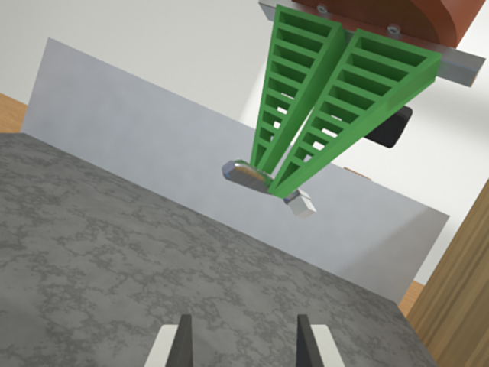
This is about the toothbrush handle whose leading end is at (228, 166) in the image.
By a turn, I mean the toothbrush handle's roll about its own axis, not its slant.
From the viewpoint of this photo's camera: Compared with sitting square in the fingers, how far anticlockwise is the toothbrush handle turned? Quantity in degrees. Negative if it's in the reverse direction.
-27
